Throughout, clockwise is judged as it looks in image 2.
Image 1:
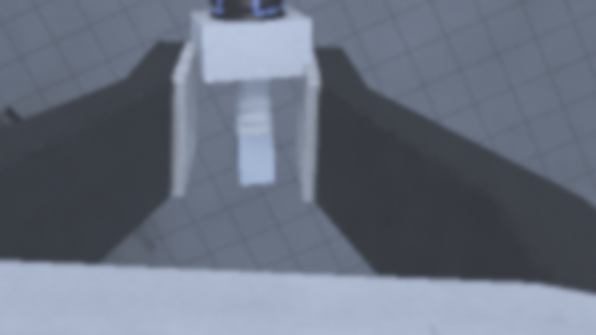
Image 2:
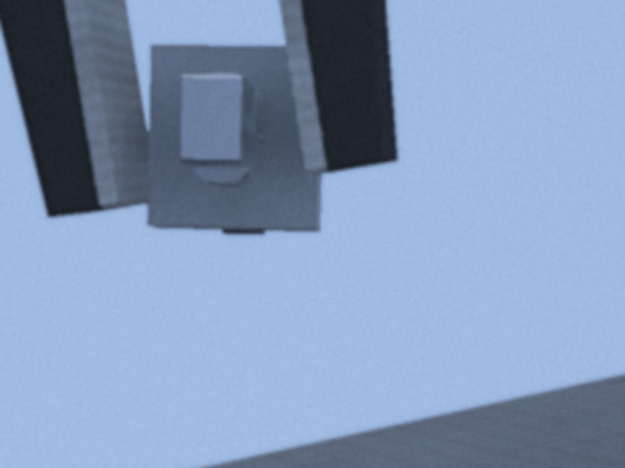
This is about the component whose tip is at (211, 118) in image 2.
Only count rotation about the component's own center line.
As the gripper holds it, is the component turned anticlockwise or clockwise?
clockwise
